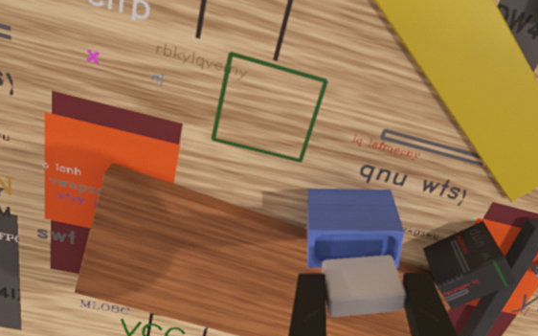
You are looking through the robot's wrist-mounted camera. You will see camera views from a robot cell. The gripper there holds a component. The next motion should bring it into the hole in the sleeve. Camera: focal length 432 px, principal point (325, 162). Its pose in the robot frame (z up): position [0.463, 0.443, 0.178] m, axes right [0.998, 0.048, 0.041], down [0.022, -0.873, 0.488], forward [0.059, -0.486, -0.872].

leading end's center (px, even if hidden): (356, 265)
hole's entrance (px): (355, 250)
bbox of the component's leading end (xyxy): [324, 255, 389, 274]
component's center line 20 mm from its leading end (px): (367, 305)
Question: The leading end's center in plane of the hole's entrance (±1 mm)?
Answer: no
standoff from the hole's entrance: 3.9 mm
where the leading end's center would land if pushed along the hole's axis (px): (355, 258)
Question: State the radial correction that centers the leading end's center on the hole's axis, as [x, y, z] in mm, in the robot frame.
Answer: [-0.6, 3.9, 0.0]
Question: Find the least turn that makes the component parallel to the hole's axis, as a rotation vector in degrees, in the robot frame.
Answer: [0, -5, 0]
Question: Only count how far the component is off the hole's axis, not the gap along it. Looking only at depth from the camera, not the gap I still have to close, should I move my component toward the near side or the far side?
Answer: Toward the near side.
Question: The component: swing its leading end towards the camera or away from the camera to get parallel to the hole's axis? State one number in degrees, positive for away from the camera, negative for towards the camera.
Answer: 1.1
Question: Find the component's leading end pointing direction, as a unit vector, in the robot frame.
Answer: [-0.09, 0.00, -1.00]
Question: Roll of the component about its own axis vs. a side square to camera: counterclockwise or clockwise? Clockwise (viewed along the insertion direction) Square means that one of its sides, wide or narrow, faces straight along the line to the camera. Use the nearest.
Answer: clockwise
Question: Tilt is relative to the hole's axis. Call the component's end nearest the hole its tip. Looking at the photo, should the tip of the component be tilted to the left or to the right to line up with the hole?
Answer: To the right.
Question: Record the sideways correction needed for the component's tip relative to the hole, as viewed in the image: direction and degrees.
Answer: Right, 4.8°
